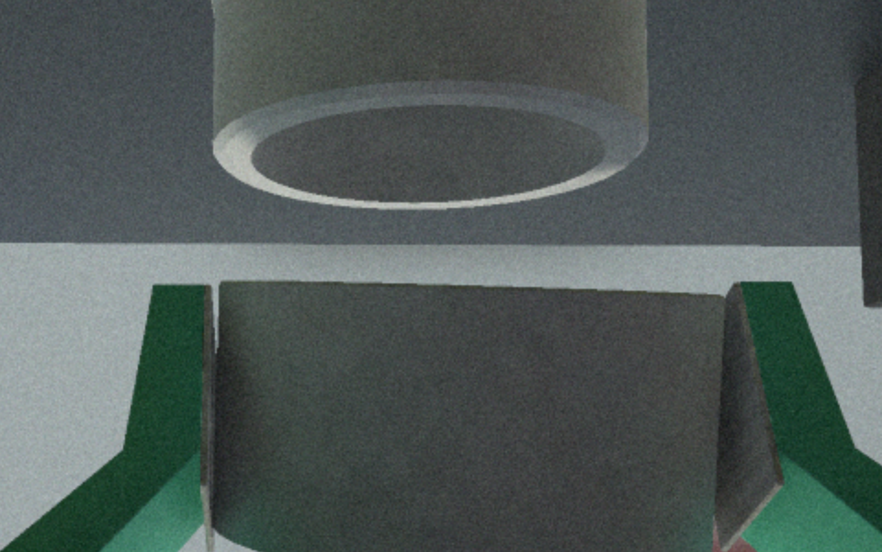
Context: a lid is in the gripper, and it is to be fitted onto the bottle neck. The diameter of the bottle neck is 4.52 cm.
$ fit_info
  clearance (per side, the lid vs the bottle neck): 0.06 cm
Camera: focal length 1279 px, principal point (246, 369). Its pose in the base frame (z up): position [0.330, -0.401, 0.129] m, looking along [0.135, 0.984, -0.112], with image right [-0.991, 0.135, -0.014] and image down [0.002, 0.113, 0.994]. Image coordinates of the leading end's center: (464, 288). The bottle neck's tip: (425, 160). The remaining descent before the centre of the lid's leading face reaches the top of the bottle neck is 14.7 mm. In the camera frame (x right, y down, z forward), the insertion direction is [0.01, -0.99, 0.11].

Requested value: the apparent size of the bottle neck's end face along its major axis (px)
418 px

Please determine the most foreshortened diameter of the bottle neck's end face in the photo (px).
115 px

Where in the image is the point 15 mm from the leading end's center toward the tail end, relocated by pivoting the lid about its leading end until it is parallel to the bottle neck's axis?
(465, 438)

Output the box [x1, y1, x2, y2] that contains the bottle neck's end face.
[221, 93, 639, 209]

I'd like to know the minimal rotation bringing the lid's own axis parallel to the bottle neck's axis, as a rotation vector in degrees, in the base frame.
[10, -2, 0]

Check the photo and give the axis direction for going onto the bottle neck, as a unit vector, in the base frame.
[0.00, 0.00, -1.00]

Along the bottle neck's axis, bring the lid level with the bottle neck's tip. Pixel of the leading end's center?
(463, 144)

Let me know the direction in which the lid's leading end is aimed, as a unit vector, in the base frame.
[-0.04, -0.17, -0.99]

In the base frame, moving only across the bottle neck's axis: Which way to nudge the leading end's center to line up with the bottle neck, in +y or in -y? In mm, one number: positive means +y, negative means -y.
+6

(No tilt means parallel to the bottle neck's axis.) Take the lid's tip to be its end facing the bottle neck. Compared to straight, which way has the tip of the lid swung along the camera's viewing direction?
Toward the camera

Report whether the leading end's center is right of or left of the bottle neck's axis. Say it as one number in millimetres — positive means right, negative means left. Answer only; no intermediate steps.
+4

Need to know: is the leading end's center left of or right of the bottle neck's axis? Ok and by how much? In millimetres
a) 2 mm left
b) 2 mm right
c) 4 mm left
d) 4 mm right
d

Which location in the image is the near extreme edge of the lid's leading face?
(466, 285)

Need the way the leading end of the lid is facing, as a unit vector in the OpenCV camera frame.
[0.03, -1.00, -0.06]

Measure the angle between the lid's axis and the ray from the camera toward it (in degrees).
89.4 deg

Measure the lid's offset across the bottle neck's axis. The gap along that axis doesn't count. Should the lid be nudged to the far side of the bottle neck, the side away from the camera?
Yes

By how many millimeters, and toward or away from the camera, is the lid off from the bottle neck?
6 mm toward the camera.

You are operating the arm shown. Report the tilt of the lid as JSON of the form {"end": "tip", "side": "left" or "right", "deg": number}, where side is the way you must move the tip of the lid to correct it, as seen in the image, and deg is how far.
{"end": "tip", "side": "left", "deg": 2.5}

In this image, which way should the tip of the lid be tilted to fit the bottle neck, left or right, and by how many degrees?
Left, 2.5 degrees
